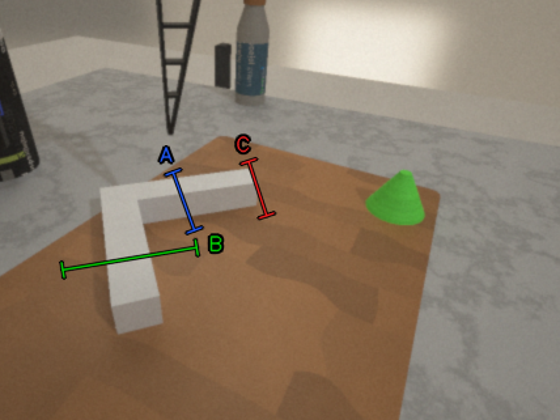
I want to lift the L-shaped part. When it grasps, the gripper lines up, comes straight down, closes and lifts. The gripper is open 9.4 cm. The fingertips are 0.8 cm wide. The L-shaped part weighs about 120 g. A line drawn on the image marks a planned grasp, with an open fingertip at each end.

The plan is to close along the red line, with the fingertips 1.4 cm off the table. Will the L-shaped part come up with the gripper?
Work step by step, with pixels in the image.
Open fingertips: [248, 161] and [266, 215]
Way in: clear.
The fingers overlap it by 0.9 cm from their tips.
They only catch its edge, so the first finger pushes it aside.
Answer: No.
